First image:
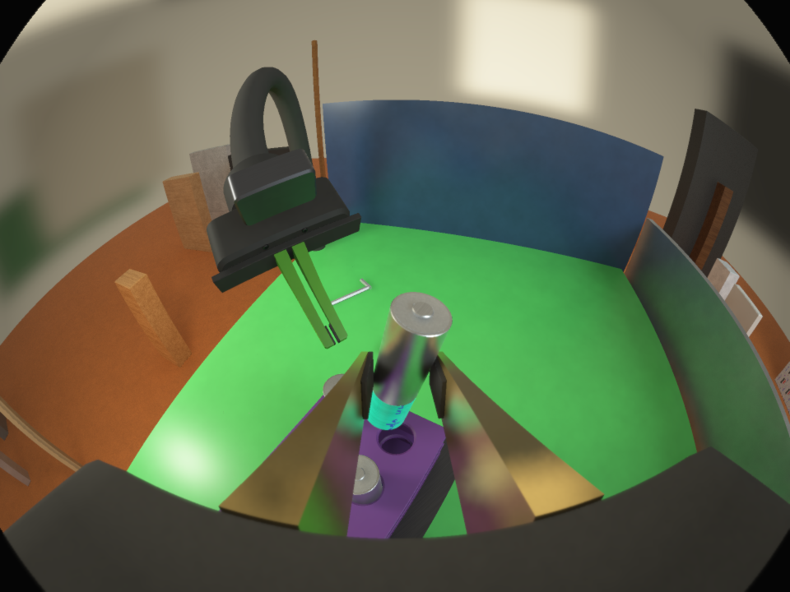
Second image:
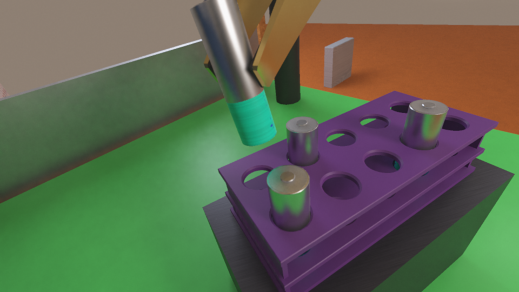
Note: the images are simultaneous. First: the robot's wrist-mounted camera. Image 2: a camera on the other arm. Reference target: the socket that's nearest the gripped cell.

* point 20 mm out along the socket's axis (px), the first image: [396, 423]
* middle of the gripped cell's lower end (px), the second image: [259, 136]
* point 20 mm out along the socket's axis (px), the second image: [254, 153]
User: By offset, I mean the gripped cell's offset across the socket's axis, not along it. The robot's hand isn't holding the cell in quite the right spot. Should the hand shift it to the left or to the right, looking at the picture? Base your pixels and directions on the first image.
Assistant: It should shift it to the right.
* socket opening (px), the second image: [259, 176]
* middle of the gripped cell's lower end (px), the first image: [385, 411]
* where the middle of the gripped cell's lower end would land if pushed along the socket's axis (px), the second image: [266, 179]
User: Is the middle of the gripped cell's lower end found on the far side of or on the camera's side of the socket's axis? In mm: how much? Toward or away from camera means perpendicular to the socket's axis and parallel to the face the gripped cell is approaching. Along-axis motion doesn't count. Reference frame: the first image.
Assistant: 0 mm
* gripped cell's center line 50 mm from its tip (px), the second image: [228, 47]
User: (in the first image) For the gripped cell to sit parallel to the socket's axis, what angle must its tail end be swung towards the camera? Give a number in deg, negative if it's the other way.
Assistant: -1
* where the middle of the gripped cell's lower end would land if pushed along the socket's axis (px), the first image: [386, 436]
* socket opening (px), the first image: [396, 436]
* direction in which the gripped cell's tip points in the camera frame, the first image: [-0.20, 0.76, 0.62]
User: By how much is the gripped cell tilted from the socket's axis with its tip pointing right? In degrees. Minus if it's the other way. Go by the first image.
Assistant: -11
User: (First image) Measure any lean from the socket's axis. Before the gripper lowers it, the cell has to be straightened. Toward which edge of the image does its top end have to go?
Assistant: Left
